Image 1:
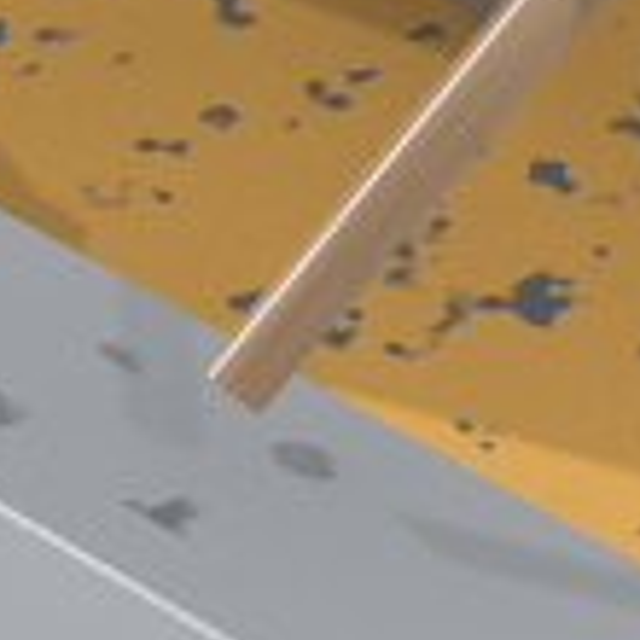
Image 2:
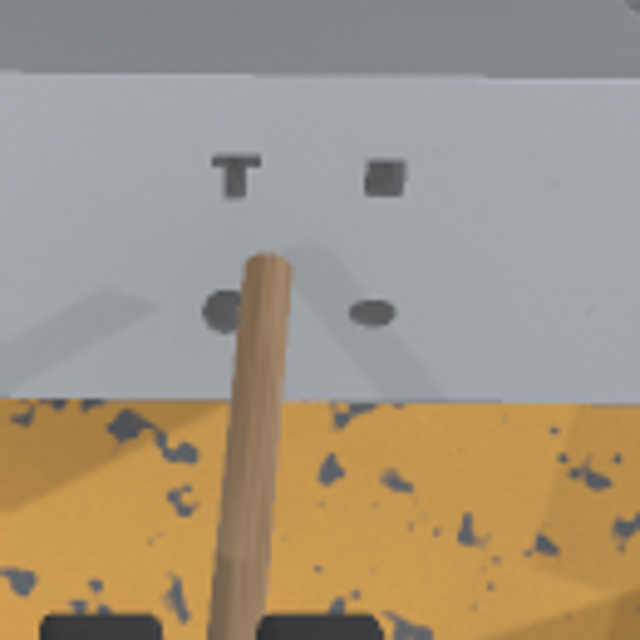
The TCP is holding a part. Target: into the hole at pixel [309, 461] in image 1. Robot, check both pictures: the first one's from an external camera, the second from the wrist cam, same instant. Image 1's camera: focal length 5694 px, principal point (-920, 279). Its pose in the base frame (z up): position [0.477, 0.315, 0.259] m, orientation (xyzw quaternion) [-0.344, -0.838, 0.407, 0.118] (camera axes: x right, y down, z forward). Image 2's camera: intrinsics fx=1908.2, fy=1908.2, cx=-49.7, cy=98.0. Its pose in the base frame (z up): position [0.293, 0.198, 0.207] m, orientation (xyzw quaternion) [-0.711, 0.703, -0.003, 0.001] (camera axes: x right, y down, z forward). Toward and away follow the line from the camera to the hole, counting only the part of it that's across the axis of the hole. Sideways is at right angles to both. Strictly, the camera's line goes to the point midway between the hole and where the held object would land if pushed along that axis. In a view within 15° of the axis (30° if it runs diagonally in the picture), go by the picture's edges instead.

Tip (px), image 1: (230, 391)
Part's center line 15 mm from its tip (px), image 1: (403, 182)
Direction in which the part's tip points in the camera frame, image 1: [-0.61, 0.78, 0.17]
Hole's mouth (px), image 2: (226, 311)
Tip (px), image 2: (268, 268)
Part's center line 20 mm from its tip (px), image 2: (250, 470)
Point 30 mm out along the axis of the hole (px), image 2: (282, 487)
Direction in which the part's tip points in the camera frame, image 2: [0.18, -0.73, 0.66]
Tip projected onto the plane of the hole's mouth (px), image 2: (259, 246)
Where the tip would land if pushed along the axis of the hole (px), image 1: (208, 465)
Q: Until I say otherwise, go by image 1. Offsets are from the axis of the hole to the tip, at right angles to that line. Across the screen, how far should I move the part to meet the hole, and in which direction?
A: 5 mm to the right
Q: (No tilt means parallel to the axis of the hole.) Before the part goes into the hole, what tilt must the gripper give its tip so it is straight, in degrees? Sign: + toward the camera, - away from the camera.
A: -21°
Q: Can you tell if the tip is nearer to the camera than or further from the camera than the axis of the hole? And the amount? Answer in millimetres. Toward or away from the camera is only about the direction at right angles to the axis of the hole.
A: 4 mm nearer
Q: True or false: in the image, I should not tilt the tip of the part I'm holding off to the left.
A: True
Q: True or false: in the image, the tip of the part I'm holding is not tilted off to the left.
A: False
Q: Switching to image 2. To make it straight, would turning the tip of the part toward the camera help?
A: No
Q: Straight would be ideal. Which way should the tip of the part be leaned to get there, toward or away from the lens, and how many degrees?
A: Away from the lens, 24°
